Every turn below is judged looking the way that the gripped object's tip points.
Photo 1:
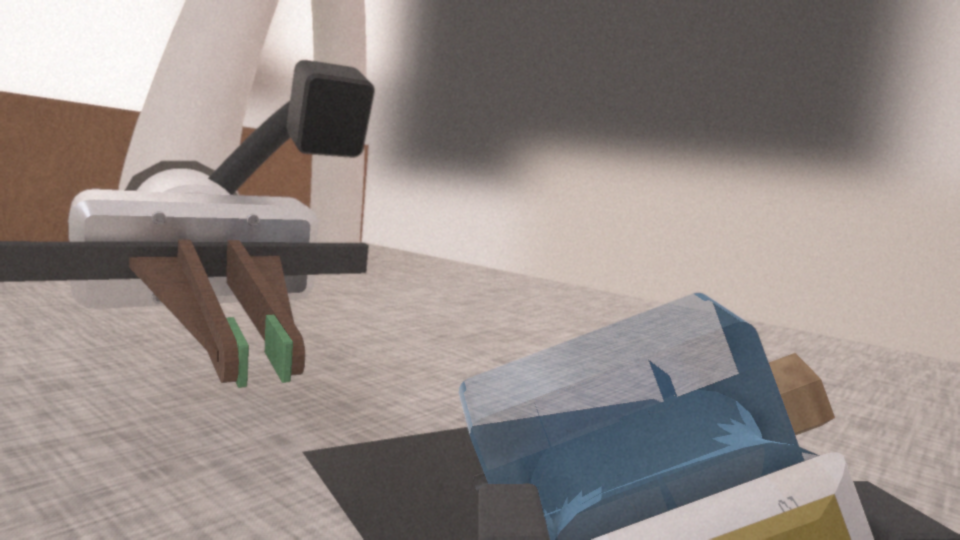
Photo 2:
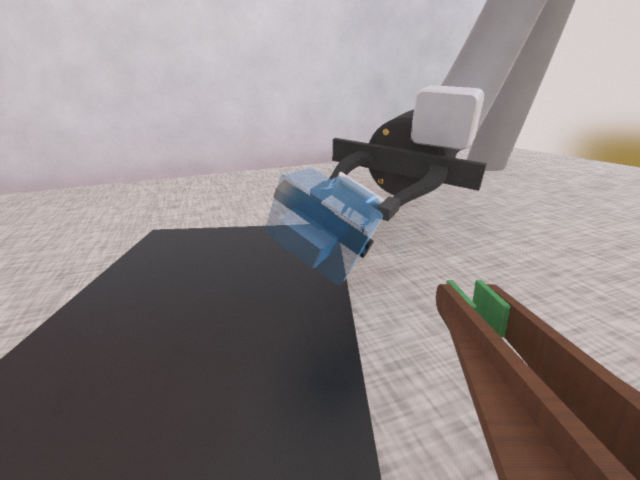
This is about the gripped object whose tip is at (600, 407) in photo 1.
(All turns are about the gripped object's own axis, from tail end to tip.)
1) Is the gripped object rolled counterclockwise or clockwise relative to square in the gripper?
Counterclockwise

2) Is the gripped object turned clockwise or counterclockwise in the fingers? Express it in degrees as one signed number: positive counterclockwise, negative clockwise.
20
